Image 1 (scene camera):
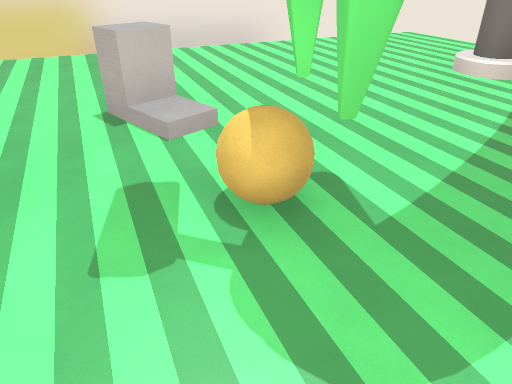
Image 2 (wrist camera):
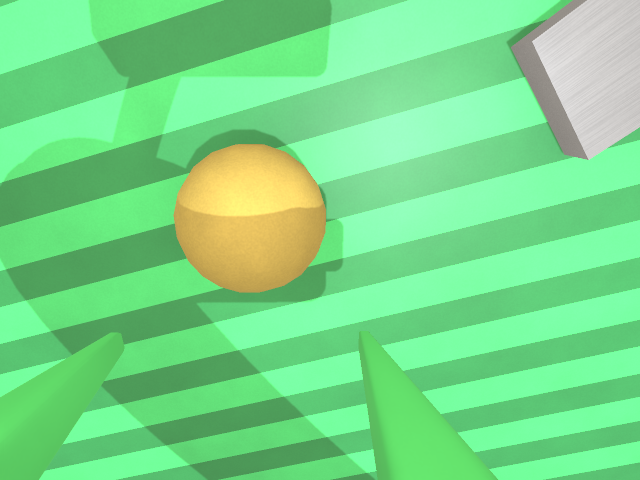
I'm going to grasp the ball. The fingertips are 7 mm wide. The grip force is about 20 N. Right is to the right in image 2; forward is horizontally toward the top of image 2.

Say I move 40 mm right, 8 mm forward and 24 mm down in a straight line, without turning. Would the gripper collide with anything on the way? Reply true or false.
true
